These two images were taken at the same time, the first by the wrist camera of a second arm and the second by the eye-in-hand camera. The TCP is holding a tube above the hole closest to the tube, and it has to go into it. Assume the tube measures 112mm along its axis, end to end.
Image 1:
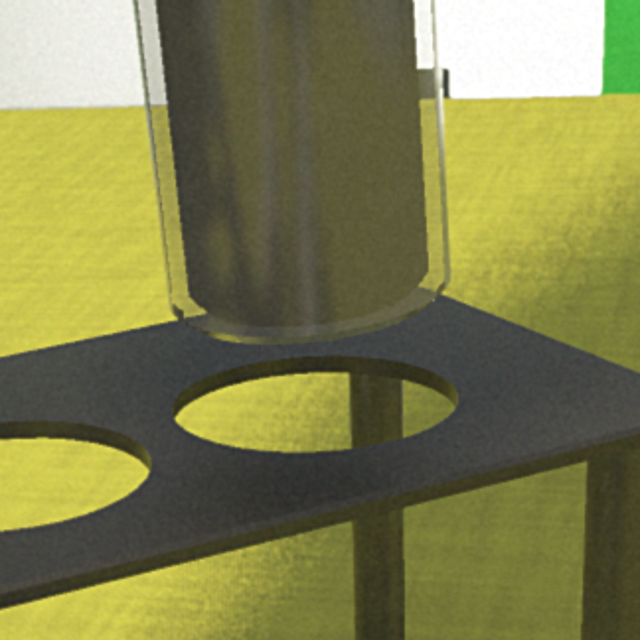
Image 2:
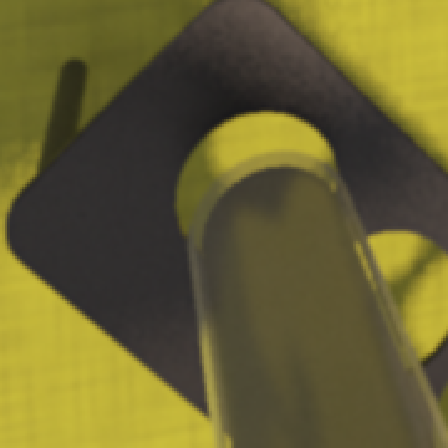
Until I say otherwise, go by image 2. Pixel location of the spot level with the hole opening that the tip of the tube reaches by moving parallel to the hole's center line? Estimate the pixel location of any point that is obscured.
(264, 191)
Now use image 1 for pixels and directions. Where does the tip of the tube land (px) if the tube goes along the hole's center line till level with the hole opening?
(312, 404)
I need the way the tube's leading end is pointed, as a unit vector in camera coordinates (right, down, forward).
[0.15, 0.88, 0.44]
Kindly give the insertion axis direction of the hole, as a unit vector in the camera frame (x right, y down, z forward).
[0.09, 0.91, 0.41]
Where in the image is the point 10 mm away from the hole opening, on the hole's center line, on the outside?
(309, 279)
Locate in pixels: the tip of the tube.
(308, 299)
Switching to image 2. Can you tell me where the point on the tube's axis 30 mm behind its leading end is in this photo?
(317, 395)
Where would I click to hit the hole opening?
(258, 192)
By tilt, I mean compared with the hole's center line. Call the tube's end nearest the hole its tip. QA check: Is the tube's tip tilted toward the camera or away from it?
The tip is tilted 3° toward the camera.
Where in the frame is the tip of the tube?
(271, 225)
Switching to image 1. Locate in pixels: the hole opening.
(313, 400)
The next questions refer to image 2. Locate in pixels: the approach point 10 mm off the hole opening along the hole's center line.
(265, 233)
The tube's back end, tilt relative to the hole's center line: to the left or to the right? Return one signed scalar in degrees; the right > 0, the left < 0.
+3
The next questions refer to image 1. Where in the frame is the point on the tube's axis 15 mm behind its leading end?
(292, 107)
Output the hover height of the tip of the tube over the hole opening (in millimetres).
9 mm
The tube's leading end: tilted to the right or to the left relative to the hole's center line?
Right
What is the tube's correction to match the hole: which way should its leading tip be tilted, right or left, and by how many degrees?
Left, 3 degrees
